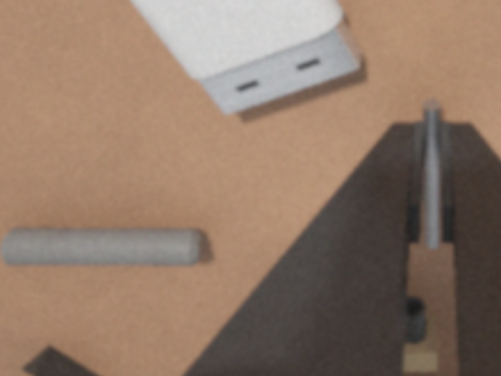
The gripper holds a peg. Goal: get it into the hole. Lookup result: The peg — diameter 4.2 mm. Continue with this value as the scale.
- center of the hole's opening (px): (412, 306)
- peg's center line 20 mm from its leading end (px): (432, 190)
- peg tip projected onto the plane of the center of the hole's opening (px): (435, 300)
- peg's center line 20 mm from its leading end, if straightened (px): (429, 189)

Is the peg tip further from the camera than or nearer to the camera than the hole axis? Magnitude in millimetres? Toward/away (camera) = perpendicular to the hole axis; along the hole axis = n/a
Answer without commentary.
1.3 mm further

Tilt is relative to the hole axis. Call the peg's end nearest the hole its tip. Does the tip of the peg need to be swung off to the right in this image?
Yes.

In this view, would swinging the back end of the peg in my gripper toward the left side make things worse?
No
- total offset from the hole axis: 7.0 mm
